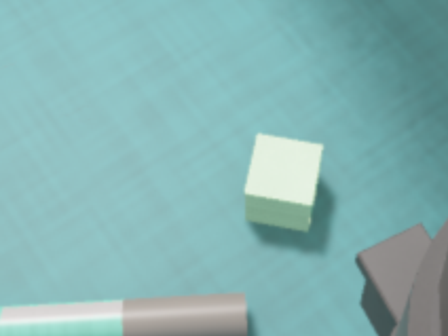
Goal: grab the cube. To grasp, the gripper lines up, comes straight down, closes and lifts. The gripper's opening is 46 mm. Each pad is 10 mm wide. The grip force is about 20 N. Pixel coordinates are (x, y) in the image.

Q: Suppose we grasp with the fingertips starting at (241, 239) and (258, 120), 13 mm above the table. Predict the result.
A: It's held firmly, and lifts cleanly.
